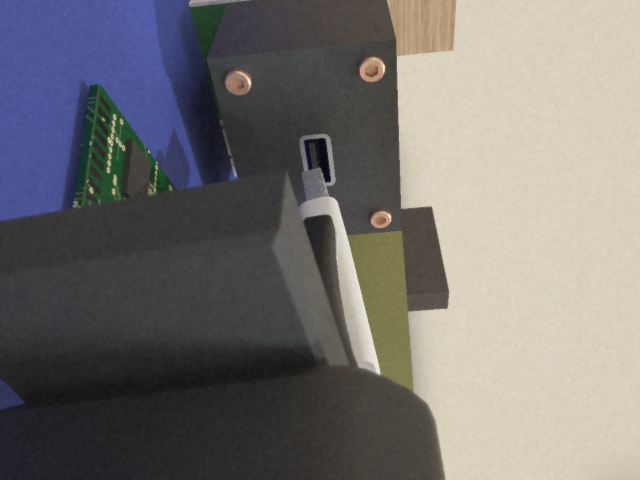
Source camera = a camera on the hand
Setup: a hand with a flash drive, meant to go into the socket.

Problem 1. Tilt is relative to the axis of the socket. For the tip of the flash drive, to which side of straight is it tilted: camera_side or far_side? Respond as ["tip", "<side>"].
["tip", "camera_side"]
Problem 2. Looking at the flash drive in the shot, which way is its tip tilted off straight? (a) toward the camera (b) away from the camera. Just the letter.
a
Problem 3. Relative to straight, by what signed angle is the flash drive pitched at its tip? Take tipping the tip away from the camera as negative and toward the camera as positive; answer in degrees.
+7°
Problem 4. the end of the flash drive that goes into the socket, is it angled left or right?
left
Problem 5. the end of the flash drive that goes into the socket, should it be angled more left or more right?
right
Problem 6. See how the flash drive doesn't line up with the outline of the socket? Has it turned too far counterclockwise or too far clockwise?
counterclockwise
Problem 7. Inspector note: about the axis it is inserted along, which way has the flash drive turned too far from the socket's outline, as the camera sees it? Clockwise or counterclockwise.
counterclockwise
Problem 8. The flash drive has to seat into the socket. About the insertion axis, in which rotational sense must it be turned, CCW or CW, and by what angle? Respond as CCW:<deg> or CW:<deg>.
CW:6
